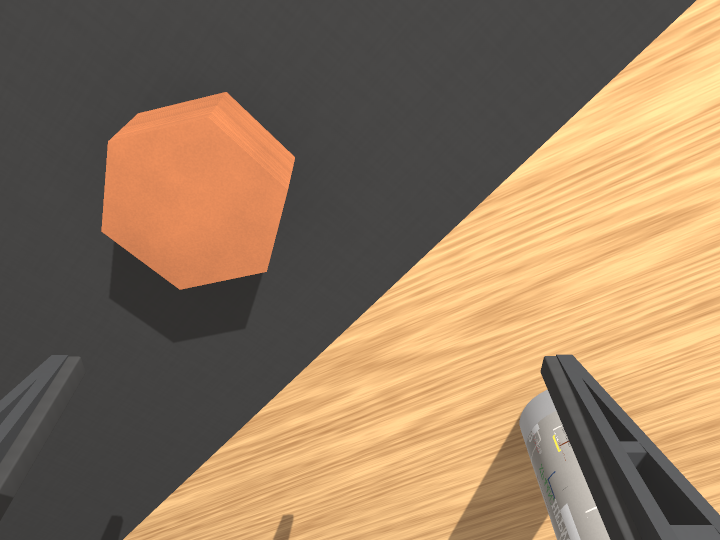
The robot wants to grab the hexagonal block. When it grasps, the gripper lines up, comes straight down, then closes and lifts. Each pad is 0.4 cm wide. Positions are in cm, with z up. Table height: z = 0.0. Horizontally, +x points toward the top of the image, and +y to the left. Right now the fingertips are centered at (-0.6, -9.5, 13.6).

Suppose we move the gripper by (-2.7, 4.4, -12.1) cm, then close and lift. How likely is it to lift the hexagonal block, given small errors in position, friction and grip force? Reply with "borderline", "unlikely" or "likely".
likely

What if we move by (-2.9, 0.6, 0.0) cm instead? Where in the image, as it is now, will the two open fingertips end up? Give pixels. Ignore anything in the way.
(92, 467) and (492, 465)

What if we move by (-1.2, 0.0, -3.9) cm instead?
(158, 297) and (489, 298)
